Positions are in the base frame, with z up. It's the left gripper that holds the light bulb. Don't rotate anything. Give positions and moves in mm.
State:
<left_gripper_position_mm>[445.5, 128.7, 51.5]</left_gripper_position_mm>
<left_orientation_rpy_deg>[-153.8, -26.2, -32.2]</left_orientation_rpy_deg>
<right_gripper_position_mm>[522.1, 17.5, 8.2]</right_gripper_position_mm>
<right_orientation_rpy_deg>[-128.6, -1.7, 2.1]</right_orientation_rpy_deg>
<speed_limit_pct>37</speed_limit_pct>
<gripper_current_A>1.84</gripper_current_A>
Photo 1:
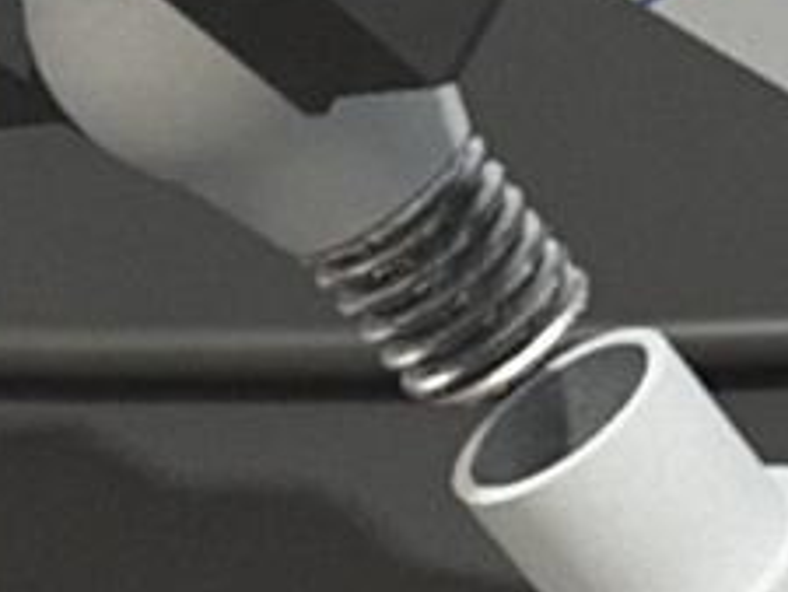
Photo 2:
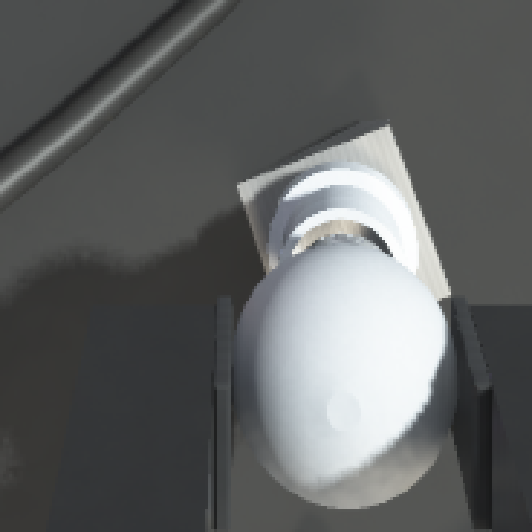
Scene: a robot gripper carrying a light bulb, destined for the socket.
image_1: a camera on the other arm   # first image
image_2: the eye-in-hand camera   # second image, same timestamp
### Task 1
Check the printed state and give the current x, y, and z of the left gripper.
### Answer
[445.5, 128.7, 51.5]
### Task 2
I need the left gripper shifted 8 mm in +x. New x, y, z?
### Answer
[453.5, 128.7, 51.5]
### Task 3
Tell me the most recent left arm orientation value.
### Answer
[-153.8, -26.2, -32.2]
